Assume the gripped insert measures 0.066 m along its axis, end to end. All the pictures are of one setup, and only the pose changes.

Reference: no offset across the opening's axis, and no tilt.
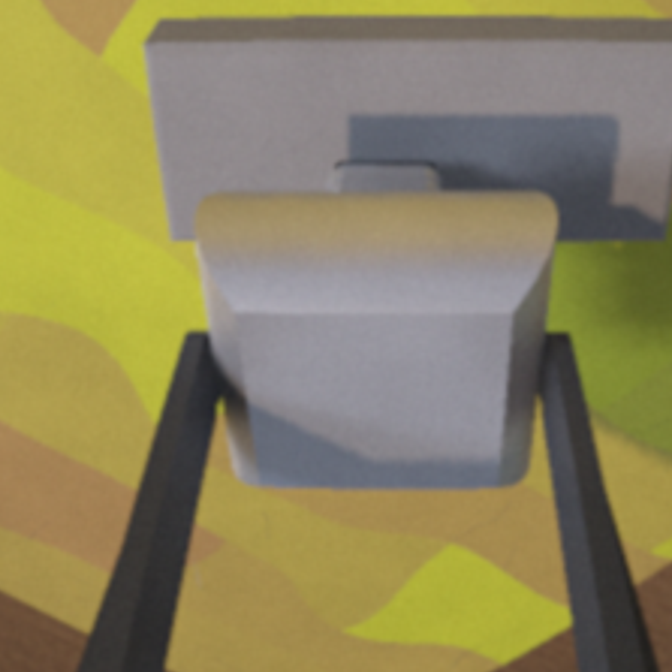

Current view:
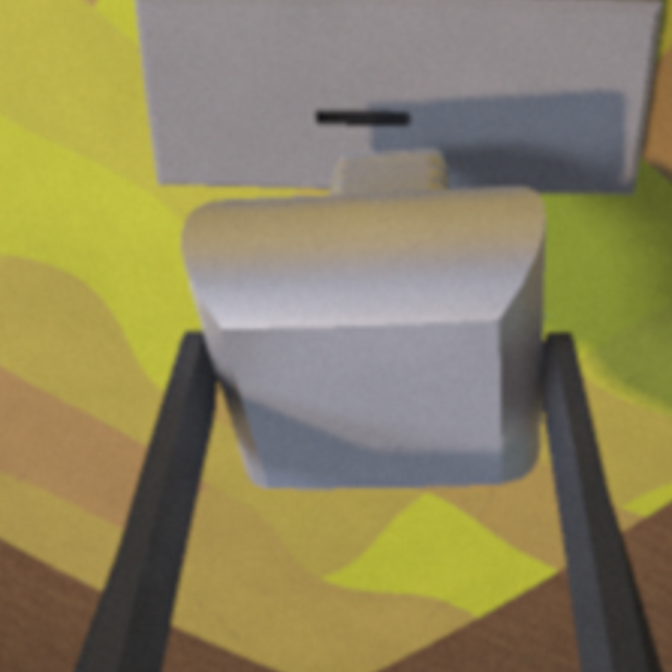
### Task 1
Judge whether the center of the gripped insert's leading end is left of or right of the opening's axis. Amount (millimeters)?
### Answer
right, 6.4 mm
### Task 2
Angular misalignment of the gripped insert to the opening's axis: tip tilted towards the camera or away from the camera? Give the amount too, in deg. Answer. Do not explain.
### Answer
towards, 2 degrees
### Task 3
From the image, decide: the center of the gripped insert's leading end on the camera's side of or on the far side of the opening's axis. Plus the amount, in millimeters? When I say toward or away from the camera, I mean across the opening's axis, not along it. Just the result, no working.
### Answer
far side, 1.1 mm
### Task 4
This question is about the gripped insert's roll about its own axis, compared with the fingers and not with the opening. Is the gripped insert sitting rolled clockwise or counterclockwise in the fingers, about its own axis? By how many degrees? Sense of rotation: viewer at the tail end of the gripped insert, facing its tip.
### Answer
counterclockwise, 4 degrees
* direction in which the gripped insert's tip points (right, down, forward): [0.03, -0.52, 0.85]
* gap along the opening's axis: 13.0 mm

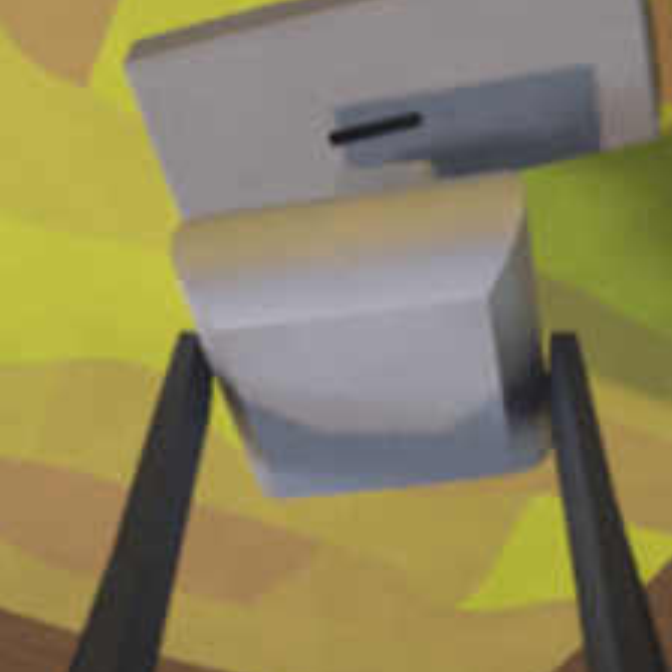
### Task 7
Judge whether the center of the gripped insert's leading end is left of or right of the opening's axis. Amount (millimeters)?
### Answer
right, 0.6 mm
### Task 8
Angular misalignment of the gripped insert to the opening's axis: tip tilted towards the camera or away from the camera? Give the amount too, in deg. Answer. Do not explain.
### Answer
towards, 1 degree
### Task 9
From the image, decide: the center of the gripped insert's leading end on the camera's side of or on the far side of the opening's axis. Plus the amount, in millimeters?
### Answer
far side, 4.3 mm
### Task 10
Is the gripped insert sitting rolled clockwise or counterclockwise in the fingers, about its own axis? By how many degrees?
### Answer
counterclockwise, 10 degrees
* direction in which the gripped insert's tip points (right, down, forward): [0.00, -0.47, 0.88]
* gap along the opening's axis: 10.6 mm

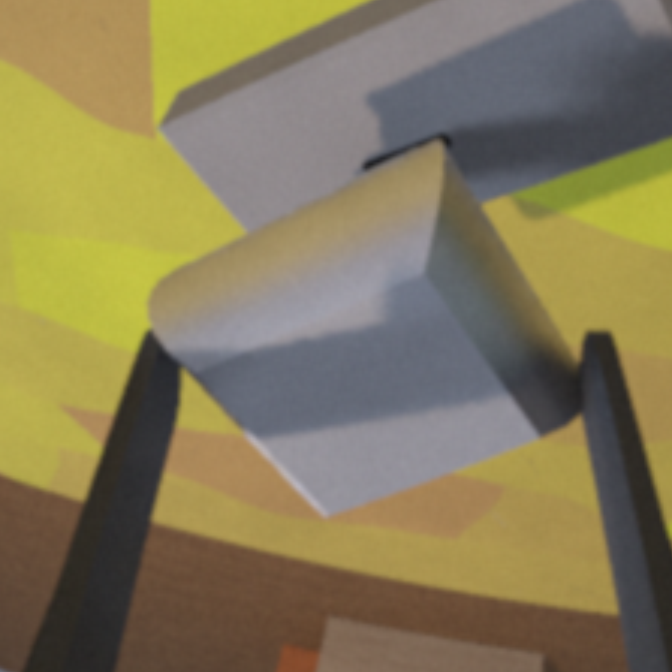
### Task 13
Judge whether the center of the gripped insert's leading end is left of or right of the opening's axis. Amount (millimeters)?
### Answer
left, 3.7 mm
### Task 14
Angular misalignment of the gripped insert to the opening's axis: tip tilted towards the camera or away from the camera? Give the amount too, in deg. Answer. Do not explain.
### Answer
away, 12 degrees
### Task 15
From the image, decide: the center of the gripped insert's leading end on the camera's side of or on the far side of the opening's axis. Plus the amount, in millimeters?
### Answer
far side, 3.5 mm
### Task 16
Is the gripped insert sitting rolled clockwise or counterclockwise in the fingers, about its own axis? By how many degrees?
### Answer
counterclockwise, 30 degrees
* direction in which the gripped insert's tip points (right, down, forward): [0.00, -0.47, 0.88]
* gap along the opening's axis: 2.8 mm

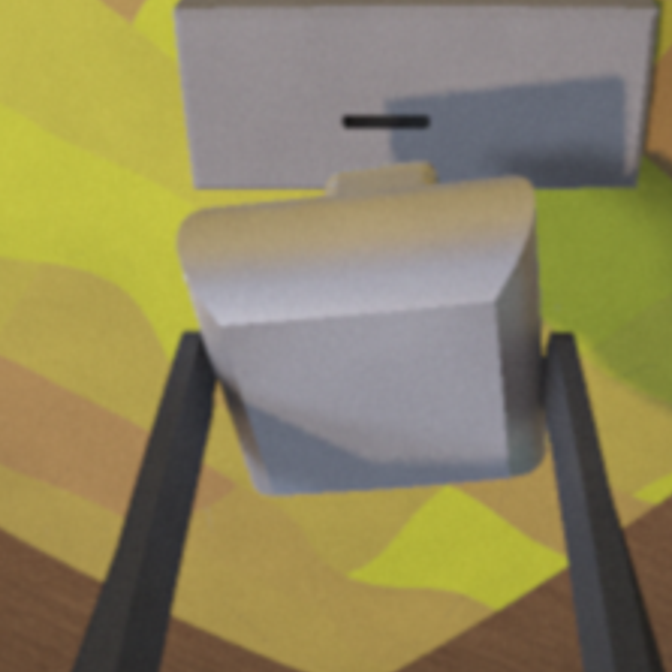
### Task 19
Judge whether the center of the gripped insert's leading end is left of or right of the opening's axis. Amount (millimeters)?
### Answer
0.0 mm
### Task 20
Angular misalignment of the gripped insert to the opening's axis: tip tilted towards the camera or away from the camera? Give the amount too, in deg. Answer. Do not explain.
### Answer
0 degrees
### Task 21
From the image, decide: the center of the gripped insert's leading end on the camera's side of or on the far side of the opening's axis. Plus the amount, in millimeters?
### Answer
camera's side, 2.8 mm
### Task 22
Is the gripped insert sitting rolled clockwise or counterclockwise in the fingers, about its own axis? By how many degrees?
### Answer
counterclockwise, 7 degrees
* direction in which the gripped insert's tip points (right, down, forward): [0.00, -0.47, 0.88]
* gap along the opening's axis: 27.2 mm

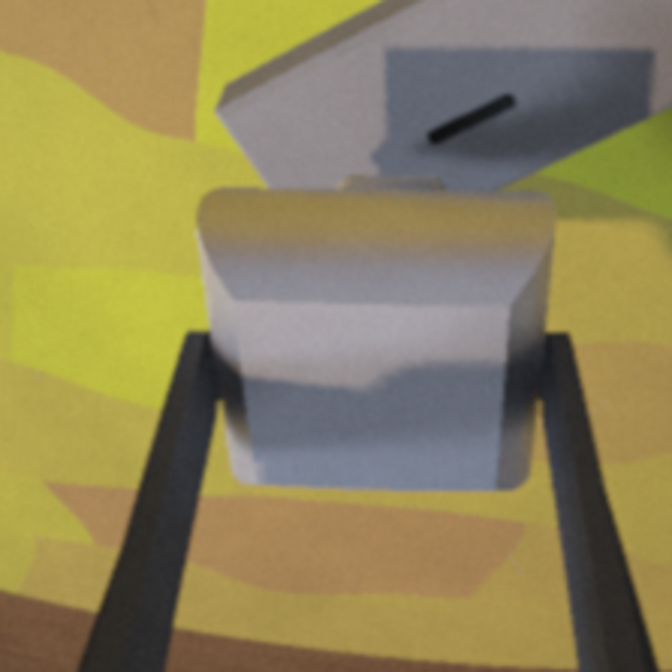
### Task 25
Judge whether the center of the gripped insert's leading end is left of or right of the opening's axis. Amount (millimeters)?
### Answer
left, 16.2 mm
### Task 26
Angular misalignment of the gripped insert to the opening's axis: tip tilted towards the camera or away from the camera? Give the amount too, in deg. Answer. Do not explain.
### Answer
away, 3 degrees
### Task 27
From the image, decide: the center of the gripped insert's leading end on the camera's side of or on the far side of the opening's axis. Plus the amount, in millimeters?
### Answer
far side, 7.8 mm
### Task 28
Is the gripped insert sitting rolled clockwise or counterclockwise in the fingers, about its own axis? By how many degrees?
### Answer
0 degrees
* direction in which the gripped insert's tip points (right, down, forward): [0.03, -0.42, 0.91]
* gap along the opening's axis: 11.1 mm

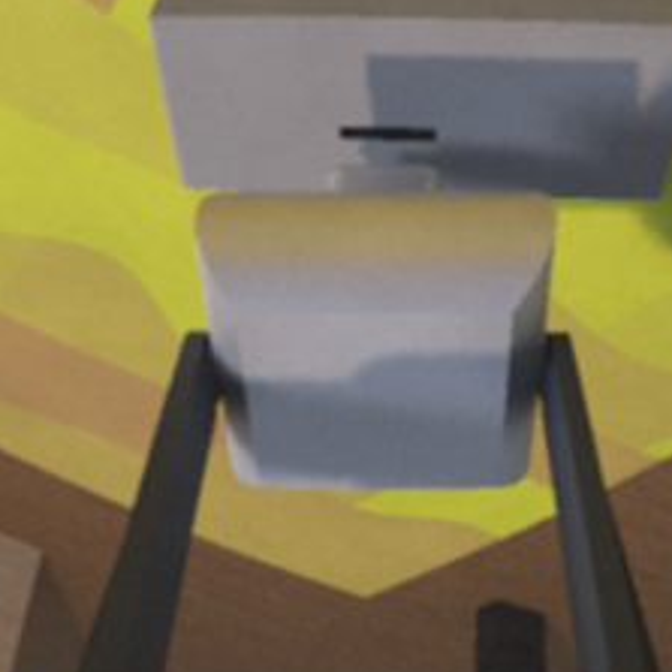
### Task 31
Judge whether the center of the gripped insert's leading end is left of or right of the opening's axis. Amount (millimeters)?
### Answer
right, 0.2 mm
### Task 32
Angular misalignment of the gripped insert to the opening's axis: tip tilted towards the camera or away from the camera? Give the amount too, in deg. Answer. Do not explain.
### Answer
away, 12 degrees
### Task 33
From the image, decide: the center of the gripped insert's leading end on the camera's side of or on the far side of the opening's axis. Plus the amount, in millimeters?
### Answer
far side, 2.2 mm
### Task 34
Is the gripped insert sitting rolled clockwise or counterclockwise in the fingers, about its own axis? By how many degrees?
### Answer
0 degrees
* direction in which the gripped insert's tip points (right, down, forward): [0.00, -0.47, 0.88]
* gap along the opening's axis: 9.0 mm

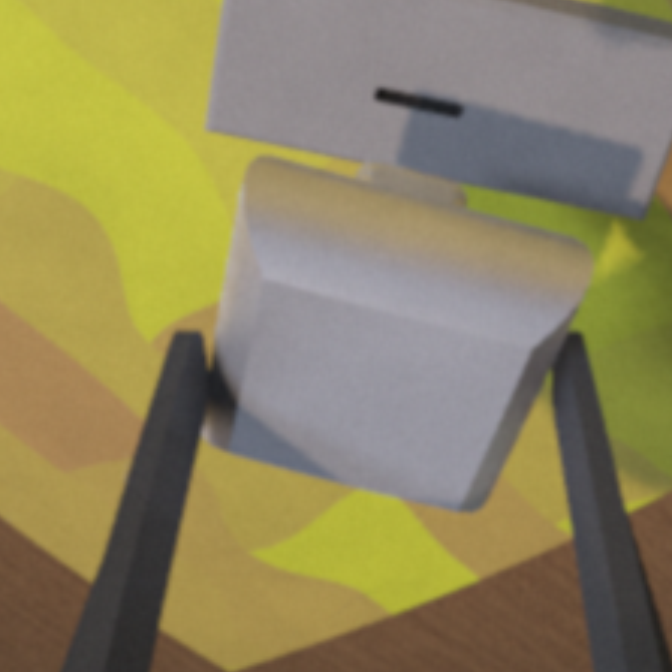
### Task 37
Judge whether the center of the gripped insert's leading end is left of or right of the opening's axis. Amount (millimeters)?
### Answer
left, 0.5 mm
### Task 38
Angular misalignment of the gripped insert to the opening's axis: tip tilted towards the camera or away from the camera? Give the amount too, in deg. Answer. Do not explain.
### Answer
away, 1 degree
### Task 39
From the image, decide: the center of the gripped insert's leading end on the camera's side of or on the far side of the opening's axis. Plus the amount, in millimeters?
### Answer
far side, 4.0 mm
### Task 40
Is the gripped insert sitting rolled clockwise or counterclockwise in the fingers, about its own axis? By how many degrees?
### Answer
clockwise, 14 degrees
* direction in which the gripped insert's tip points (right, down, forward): [0.10, -0.45, 0.89]
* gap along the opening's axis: 25.6 mm
